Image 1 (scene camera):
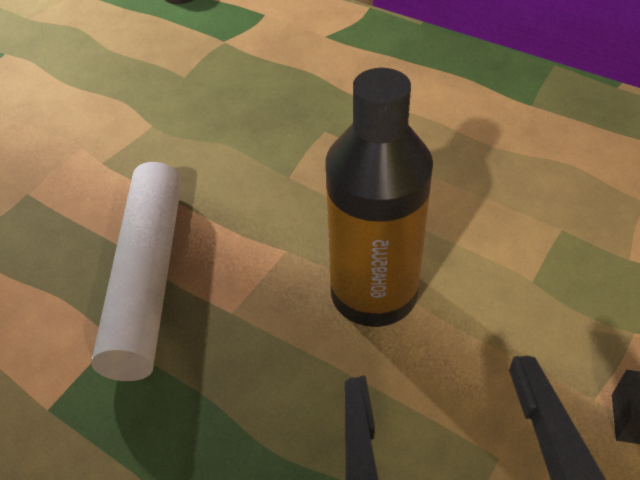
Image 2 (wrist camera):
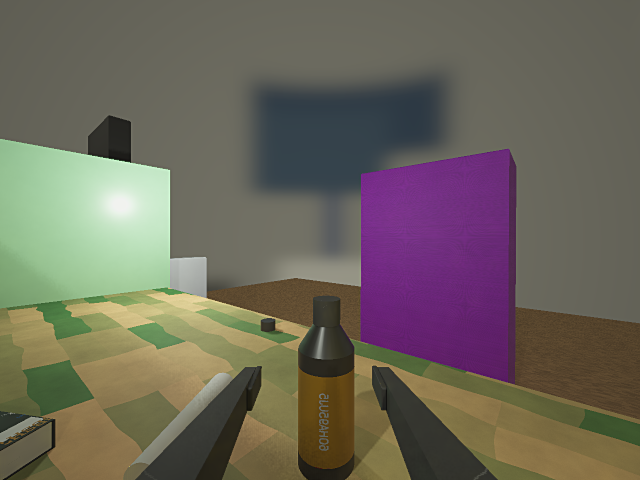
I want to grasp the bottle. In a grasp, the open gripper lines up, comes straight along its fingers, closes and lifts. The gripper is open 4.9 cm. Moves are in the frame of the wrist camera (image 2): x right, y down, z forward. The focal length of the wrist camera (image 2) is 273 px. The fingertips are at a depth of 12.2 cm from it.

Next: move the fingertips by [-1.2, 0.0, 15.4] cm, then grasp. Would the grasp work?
No
